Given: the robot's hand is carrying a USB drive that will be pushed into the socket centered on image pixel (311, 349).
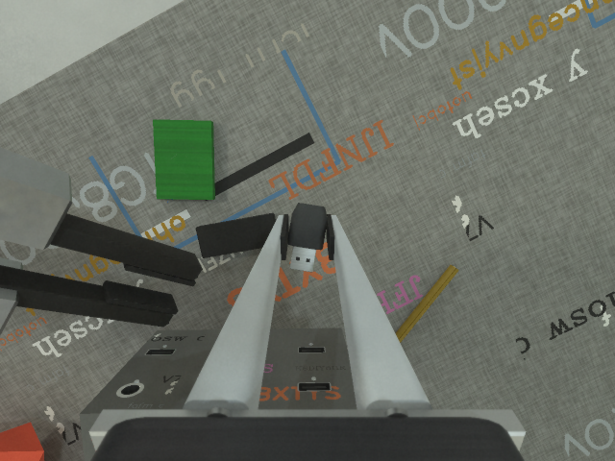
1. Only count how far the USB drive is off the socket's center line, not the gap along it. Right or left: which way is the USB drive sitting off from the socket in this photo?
left

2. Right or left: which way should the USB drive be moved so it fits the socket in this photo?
right

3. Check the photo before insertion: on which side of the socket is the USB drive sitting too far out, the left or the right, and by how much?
The left, 5 mm

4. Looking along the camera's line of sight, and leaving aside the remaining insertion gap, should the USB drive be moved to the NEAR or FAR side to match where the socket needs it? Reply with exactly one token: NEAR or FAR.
NEAR

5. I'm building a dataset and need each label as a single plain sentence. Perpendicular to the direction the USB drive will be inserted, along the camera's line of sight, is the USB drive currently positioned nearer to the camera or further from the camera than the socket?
It is positioned further from the camera.

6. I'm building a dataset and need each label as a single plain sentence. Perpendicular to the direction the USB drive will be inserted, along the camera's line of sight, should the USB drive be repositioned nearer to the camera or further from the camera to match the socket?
It should be repositioned nearer to the camera.

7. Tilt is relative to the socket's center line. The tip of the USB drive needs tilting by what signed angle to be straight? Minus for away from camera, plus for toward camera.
-8°

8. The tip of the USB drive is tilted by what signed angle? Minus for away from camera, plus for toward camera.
+8°

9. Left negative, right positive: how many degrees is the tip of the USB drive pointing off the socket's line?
-9°
